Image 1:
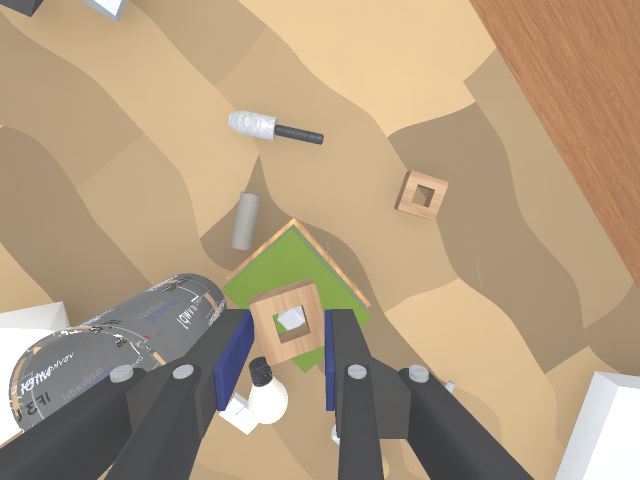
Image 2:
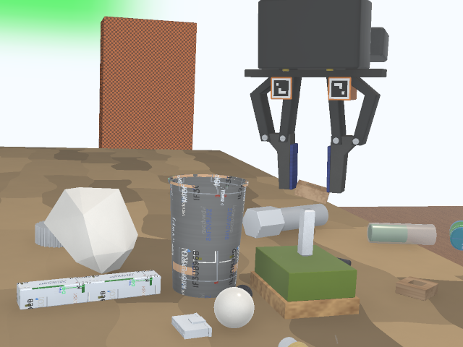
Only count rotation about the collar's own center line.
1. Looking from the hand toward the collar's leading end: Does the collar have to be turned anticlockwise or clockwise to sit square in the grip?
Clockwise
